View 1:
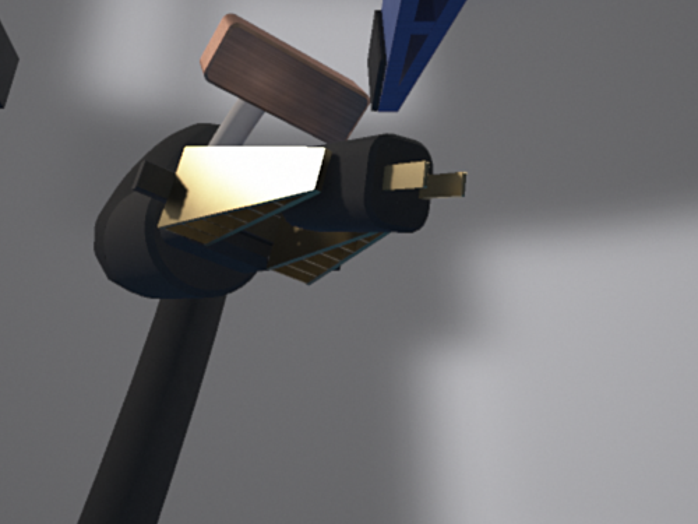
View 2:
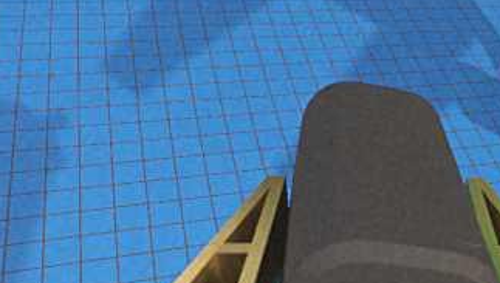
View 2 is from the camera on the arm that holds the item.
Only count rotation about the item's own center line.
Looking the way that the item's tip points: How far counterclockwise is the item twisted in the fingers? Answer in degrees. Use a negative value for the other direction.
-12
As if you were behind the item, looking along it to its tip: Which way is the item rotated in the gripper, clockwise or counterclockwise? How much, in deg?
12 degrees clockwise
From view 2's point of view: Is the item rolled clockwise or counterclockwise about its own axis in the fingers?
clockwise
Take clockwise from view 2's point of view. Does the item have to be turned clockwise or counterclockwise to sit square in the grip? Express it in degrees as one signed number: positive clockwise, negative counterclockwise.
-12
